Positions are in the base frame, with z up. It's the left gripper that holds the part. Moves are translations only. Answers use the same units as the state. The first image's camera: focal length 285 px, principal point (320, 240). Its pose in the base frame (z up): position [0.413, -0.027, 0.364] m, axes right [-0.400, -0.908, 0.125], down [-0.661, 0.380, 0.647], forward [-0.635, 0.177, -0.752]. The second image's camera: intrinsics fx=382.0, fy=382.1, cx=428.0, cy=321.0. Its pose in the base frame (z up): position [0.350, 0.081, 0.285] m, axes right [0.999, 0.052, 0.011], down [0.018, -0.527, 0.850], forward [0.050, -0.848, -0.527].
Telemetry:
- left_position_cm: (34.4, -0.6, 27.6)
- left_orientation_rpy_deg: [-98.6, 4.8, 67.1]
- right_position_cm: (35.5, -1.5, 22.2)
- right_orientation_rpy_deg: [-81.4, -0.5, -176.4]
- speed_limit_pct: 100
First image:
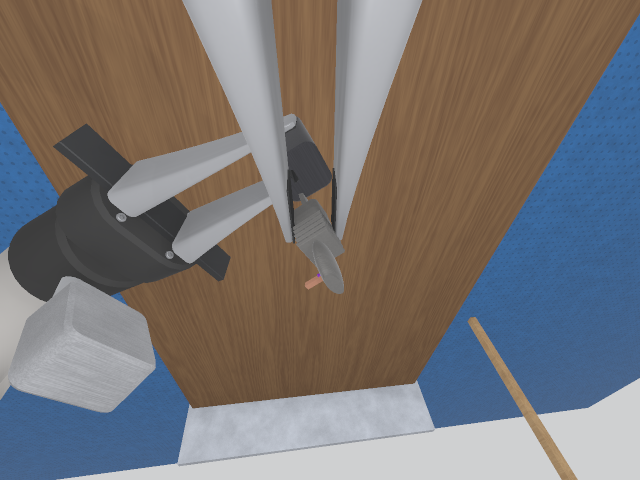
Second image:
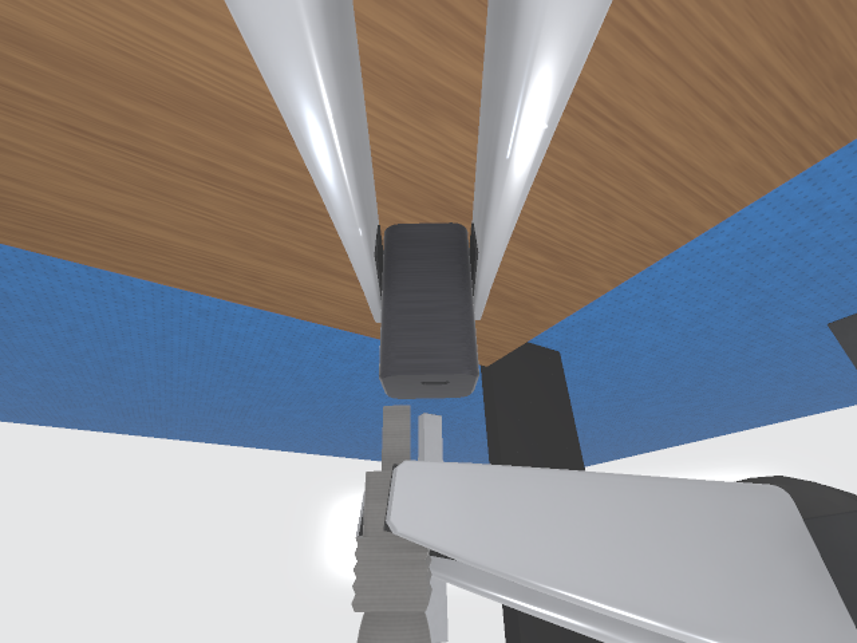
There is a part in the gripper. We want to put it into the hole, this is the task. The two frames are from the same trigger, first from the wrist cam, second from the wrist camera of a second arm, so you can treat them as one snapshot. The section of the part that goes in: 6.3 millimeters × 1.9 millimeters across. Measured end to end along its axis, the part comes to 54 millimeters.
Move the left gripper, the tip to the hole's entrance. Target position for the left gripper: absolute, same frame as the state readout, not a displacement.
(35.3, -0.6, 27.0)
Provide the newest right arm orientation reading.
[-81.4, -0.5, -176.4]
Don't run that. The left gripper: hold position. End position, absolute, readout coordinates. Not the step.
(34.4, -0.6, 27.6)
